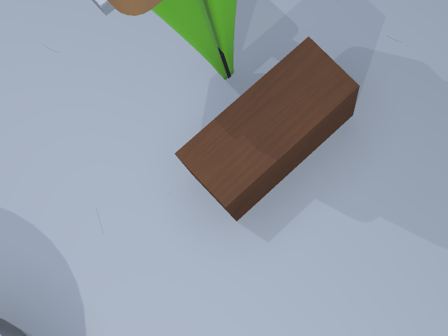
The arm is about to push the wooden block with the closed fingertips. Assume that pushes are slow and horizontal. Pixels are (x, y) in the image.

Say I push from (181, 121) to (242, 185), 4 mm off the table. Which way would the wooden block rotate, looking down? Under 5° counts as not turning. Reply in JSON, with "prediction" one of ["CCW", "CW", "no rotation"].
{"prediction": "CCW"}
